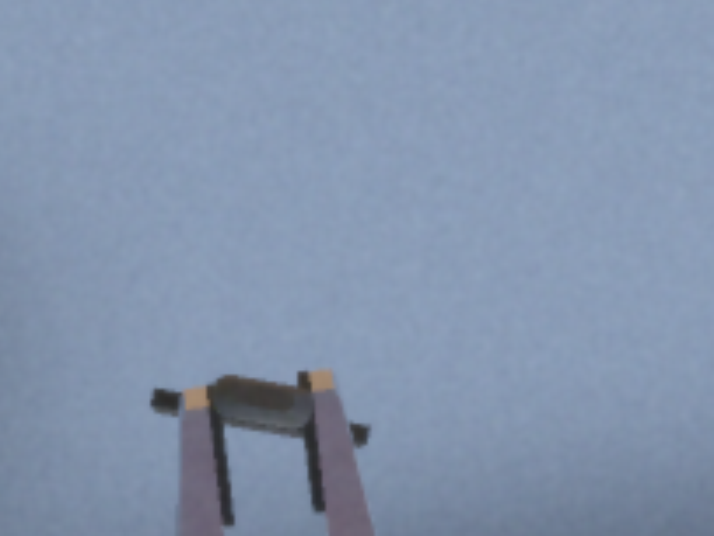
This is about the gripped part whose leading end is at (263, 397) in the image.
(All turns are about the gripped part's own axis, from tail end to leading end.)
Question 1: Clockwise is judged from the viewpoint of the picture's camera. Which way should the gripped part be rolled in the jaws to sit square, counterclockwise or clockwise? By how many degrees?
18° counterclockwise

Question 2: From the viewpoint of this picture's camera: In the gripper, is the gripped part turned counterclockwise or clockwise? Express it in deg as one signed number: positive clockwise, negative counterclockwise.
18

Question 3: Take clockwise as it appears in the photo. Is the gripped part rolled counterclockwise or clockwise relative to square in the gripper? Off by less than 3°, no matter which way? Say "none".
clockwise
